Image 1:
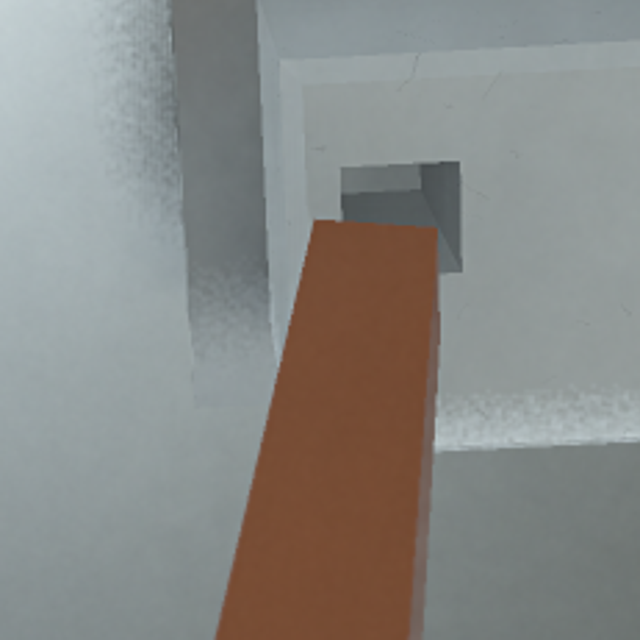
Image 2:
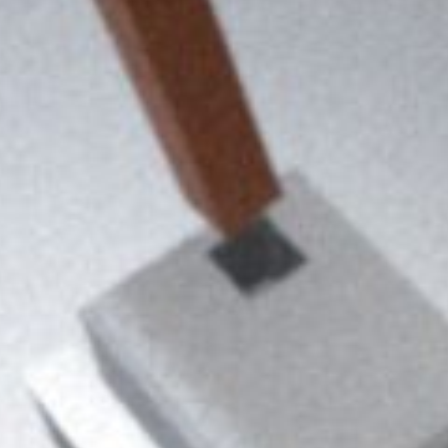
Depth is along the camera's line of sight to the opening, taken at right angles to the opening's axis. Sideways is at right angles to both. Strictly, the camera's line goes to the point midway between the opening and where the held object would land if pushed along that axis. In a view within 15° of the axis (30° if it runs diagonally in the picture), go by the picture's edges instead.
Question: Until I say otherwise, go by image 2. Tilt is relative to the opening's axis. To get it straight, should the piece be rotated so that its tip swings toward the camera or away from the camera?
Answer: Away from the camera

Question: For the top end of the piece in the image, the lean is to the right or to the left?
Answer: left

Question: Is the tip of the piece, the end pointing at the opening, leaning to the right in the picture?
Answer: Yes

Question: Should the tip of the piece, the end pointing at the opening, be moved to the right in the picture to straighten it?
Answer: No

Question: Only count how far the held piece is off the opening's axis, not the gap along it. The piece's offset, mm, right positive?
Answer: -2.3 mm

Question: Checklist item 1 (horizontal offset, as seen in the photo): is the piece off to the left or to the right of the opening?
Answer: Left

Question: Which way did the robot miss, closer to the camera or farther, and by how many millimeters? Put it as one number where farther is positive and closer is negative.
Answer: +3.4 mm

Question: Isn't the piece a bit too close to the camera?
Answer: No

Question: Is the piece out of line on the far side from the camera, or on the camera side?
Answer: On the far side from the camera, 3.4 mm.
